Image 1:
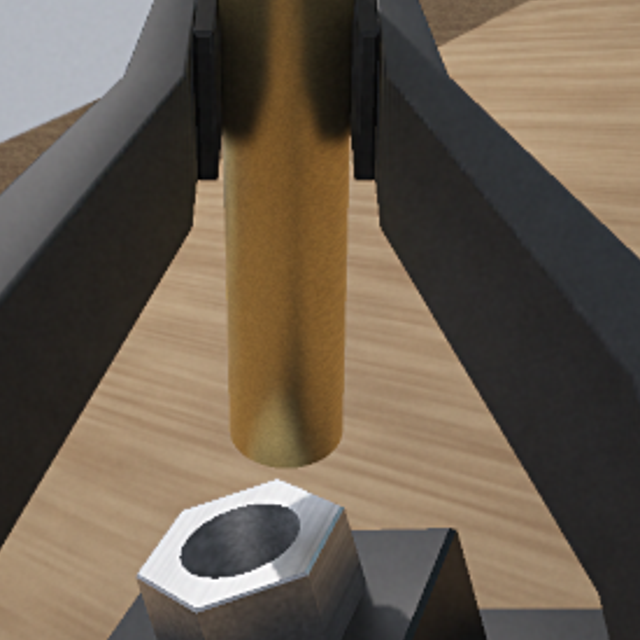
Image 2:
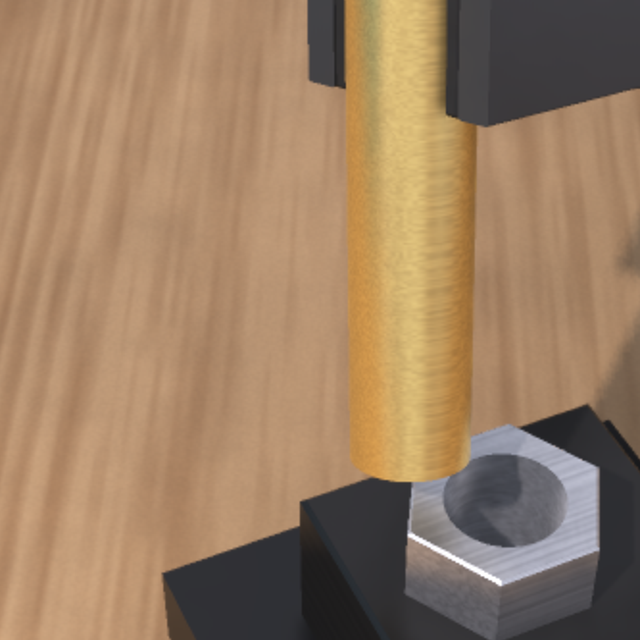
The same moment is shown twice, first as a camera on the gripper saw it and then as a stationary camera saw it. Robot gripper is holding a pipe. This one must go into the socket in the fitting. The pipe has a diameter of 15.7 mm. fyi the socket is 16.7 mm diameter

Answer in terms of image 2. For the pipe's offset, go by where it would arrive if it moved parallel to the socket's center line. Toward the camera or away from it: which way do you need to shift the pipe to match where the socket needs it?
Away
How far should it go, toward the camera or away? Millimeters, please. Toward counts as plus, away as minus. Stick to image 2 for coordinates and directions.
-1.8 mm
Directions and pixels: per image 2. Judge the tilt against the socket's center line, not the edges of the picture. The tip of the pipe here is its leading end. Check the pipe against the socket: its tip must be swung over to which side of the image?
Left
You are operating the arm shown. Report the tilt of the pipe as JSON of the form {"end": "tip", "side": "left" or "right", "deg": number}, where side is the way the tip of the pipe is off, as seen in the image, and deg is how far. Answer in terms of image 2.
{"end": "tip", "side": "right", "deg": 2.8}
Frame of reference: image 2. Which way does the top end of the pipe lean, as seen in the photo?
Left
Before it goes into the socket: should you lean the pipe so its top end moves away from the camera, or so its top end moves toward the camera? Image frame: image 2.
toward
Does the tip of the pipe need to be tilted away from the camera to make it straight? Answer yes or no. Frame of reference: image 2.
yes
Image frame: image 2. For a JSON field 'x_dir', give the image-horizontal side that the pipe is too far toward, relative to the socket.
left
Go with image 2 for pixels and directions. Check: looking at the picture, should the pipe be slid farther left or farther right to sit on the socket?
Farther right
